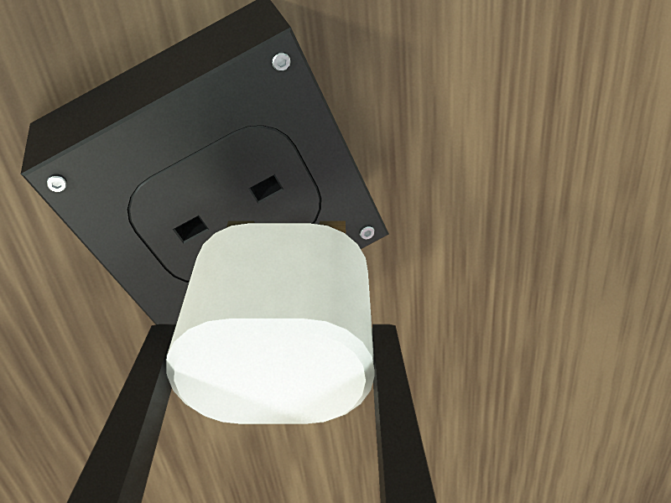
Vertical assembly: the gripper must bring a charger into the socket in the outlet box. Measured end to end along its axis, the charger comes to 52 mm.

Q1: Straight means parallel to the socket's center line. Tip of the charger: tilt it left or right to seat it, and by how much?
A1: Left by 15°
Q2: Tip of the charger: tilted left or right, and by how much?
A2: Right by 15°
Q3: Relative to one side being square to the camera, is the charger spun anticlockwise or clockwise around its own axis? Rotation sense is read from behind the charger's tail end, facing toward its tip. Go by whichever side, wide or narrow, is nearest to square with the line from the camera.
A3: Anticlockwise
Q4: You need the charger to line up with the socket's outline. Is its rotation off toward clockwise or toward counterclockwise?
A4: It's off toward clockwise.
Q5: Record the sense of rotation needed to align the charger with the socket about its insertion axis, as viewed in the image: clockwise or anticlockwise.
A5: anticlockwise
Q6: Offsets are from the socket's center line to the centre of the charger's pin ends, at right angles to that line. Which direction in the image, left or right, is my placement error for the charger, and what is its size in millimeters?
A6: Right, 12 mm
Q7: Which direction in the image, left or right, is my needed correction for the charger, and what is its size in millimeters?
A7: Left, 12 mm
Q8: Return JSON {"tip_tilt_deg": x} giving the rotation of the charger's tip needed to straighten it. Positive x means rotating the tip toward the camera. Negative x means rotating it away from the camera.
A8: {"tip_tilt_deg": 5}
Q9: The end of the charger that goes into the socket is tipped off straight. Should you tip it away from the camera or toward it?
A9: toward
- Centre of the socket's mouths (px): (228,209)
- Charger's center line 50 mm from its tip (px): (270,372)
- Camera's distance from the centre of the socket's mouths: 17.5 cm
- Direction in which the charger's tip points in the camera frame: [0.00, -0.56, 0.83]
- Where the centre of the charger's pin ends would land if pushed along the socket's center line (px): (275,198)
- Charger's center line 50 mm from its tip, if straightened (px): (347,370)
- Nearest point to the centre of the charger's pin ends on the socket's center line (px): (237,239)
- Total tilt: 16°
